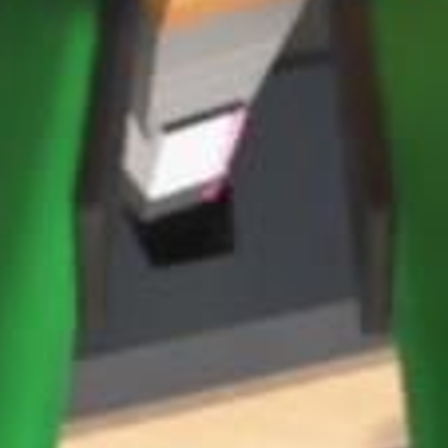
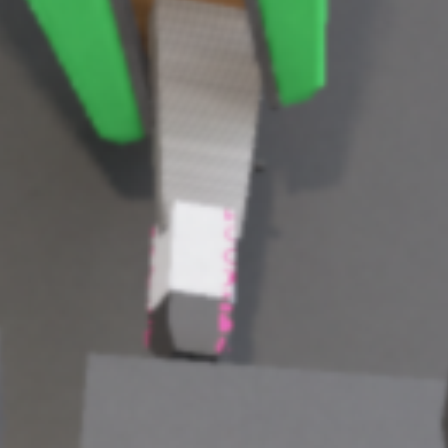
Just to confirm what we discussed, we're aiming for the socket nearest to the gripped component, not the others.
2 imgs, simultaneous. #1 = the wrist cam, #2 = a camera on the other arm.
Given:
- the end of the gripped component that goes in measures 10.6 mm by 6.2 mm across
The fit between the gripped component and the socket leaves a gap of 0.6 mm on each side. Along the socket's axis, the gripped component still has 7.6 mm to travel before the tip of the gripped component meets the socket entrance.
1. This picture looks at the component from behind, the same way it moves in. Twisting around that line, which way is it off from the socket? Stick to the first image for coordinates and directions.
Counterclockwise.
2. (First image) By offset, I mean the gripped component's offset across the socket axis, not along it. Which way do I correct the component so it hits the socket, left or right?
right
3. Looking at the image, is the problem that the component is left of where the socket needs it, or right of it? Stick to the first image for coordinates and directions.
It's left of it.
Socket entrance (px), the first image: (184, 226)
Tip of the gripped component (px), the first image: (162, 193)
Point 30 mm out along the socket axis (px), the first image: (229, 89)
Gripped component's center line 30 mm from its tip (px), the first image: (206, 43)
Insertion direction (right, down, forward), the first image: [-0.16, 0.54, 0.83]
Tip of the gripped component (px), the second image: (192, 361)
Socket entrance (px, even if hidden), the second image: (215, 413)
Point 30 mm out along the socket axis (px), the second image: (223, 209)
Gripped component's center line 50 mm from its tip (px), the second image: (207, 46)
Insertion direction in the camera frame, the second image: [-0.06, 0.87, -0.49]
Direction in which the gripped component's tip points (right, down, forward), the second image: [-0.06, 0.87, -0.49]
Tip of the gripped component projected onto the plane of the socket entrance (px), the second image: (190, 414)
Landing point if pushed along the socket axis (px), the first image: (153, 224)
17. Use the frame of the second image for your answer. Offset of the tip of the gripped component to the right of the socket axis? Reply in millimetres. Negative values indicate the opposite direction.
-3.1
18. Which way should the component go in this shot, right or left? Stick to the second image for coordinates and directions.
It should go right.
